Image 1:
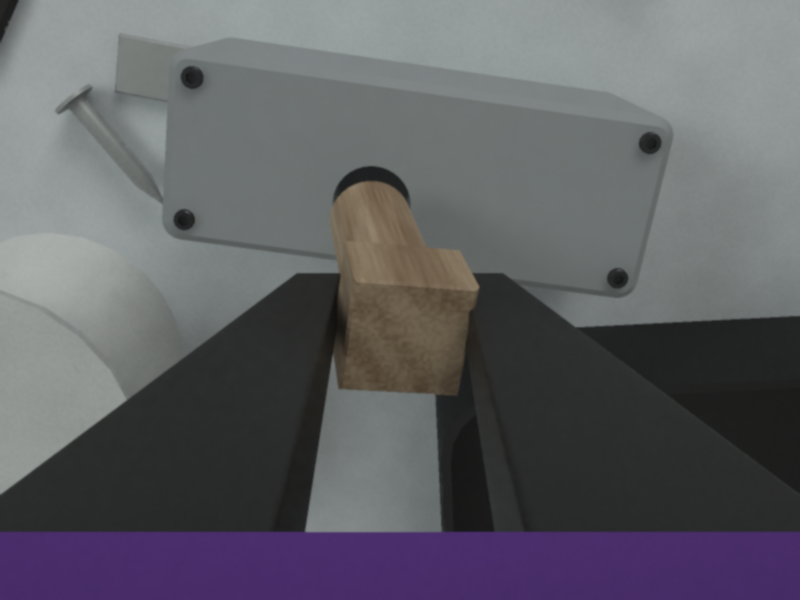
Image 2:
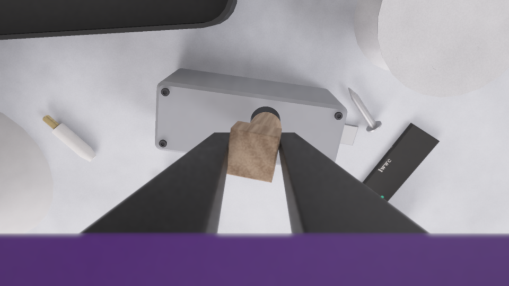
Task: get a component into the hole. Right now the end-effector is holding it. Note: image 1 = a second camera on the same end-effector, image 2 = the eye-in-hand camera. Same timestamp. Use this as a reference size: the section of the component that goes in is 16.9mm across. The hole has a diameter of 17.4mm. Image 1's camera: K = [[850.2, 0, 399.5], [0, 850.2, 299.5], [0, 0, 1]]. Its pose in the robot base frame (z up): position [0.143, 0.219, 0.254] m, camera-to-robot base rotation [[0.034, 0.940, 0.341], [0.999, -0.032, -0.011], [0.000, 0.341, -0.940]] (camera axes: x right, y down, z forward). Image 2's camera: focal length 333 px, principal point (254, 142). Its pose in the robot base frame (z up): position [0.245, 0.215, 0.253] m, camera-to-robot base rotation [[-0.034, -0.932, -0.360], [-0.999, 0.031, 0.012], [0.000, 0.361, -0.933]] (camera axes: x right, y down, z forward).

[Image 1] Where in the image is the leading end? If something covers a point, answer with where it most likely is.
(369, 216)
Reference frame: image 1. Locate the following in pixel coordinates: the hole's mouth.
(371, 204)
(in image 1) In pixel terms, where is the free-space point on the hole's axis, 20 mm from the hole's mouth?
(368, 228)
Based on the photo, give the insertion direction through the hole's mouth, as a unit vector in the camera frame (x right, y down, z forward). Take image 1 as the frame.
[0.00, -0.34, 0.94]
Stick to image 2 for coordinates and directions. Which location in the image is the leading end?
(266, 126)
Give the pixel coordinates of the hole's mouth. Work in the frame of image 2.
(265, 120)
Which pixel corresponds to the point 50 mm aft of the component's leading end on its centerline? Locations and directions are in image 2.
(253, 152)
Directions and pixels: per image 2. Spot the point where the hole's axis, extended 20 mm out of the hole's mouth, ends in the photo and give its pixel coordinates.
(266, 132)
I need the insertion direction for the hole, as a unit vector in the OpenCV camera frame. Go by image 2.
[0.00, -0.36, 0.93]
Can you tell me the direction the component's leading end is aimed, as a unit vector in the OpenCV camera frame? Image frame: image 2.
[0.14, -0.26, 0.96]
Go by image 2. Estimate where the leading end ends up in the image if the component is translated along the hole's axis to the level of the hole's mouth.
(265, 120)
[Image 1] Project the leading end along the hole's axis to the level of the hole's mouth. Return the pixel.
(370, 204)
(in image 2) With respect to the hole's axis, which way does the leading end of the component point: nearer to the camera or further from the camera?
Further
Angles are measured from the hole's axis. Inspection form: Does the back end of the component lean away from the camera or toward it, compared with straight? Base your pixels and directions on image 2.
The back end leans 7° toward the camera.
